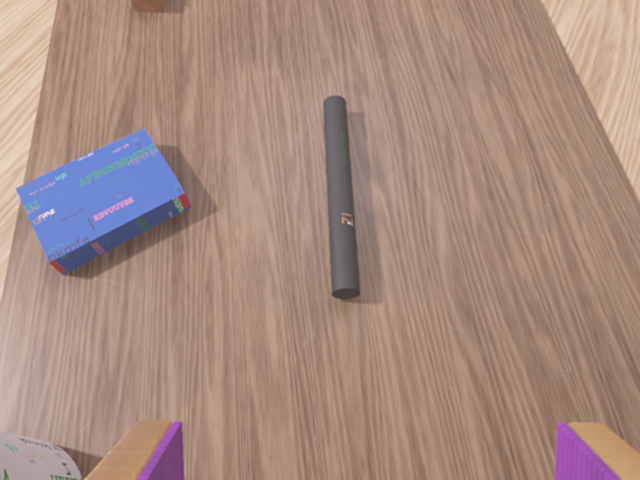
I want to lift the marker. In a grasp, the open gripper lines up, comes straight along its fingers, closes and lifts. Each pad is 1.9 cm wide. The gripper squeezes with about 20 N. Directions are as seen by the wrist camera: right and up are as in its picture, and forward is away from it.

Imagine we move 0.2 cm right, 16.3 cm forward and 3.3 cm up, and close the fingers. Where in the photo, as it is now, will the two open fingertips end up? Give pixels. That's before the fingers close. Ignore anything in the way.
(265, 274) and (423, 274)

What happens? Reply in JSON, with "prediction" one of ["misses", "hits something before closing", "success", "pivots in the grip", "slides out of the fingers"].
{"prediction": "success"}

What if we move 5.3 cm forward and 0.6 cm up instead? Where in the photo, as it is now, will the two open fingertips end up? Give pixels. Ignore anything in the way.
(225, 376) and (483, 377)
